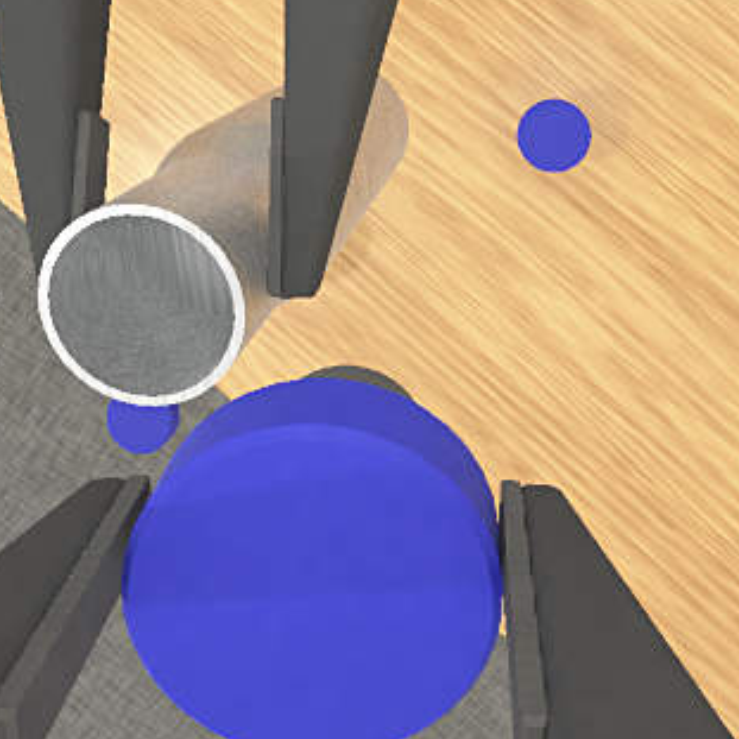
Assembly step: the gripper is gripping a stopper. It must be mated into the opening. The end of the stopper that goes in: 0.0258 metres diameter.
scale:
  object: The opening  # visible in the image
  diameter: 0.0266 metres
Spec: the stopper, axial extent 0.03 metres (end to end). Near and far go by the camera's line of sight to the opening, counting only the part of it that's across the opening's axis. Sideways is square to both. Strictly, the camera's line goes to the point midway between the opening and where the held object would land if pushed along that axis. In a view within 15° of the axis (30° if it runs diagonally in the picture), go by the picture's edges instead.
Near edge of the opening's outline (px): (190, 234)
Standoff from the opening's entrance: 10.9 mm
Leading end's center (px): (347, 438)
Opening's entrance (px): (140, 307)
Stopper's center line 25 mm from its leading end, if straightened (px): (292, 571)
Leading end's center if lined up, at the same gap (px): (102, 340)
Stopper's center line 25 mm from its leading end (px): (318, 572)
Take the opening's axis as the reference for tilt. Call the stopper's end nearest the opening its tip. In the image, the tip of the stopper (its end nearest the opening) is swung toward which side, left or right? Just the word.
left
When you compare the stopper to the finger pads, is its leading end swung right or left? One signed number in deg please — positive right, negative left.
0
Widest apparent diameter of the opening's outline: 194 px
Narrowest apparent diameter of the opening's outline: 172 px
